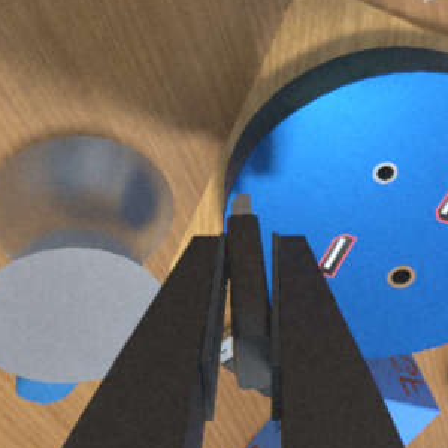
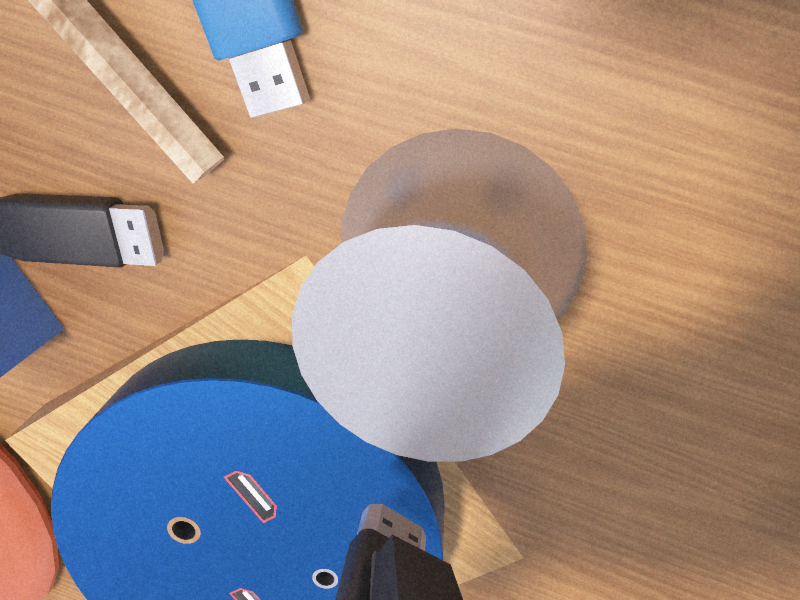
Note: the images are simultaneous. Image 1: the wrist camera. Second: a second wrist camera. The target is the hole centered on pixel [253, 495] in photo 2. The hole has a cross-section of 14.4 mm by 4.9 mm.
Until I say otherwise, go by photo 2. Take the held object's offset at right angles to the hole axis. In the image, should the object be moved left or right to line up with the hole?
Left

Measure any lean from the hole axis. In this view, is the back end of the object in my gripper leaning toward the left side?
Yes

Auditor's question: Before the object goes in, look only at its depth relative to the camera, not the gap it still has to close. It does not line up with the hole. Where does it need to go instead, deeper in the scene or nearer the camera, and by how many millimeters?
Deeper in the scene, 17.5 mm

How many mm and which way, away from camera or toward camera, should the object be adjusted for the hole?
17.5 mm away from the camera.

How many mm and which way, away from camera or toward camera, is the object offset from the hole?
17.5 mm toward the camera.

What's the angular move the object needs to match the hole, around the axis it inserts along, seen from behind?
24 degrees clockwise

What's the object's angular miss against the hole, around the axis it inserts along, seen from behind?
24 degrees counterclockwise
